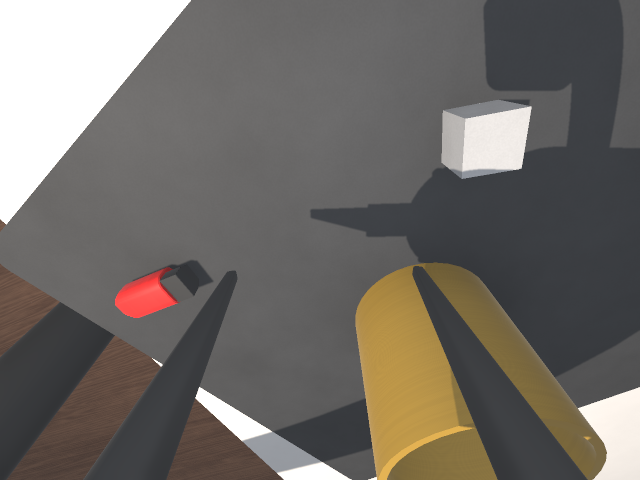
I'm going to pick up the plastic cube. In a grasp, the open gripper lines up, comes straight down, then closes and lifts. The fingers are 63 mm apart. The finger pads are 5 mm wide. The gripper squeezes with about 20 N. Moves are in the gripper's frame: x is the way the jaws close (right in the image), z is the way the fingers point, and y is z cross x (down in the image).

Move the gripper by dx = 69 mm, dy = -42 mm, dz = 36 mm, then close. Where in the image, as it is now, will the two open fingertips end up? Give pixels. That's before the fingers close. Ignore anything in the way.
(416, 127) and (579, 122)

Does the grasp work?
Yes.

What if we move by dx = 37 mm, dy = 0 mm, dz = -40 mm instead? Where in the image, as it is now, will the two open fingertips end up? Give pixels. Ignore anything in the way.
(349, 371) and (611, 366)

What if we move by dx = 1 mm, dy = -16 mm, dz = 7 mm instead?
(238, 227) and (417, 222)

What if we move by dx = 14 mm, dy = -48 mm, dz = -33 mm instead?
(222, 171) and (573, 160)
